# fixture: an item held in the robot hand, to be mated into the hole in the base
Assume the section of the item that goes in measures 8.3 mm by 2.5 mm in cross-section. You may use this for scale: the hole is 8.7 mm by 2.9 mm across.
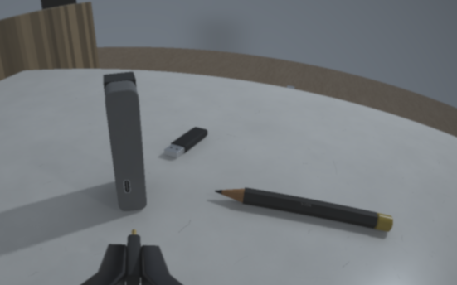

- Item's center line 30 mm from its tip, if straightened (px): x=139, y=281
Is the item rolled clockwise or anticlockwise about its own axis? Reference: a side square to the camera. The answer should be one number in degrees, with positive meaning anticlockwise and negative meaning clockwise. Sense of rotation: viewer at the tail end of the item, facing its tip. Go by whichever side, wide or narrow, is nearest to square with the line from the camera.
-1
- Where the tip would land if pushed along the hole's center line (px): x=128, y=188
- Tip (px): x=133, y=235
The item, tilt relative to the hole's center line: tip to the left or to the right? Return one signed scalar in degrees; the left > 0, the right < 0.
-5
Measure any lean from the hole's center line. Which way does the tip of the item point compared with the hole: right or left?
Right
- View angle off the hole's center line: 33°
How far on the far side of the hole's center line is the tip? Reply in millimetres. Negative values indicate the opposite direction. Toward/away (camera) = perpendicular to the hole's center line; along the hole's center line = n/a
2
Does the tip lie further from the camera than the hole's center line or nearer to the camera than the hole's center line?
Further
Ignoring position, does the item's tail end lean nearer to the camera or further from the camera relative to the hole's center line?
Nearer
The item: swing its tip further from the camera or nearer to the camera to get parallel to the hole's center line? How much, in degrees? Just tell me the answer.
Nearer, 5°
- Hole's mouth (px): x=127, y=186
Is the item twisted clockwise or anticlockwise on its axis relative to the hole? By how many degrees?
Clockwise, 7°
